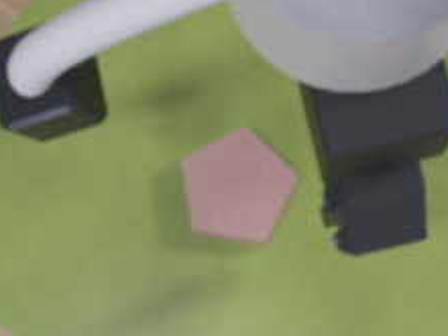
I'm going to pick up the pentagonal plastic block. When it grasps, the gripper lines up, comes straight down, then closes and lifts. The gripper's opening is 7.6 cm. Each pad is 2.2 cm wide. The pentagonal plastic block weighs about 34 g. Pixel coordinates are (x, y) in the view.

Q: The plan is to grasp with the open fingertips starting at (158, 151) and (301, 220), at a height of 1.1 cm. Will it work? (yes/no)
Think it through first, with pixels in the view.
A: Way in: clear.
The fingers overlap it by 0.7 cm from their tips.
Width at the pads: 5.2 cm
Once gripped, the pads press on it head-on.
Weight: about 34 g
Center of mass: (237, 189), 0.1 cm horizontally from the middle of where it's gripped
The pads can hold that.
Answer: yes
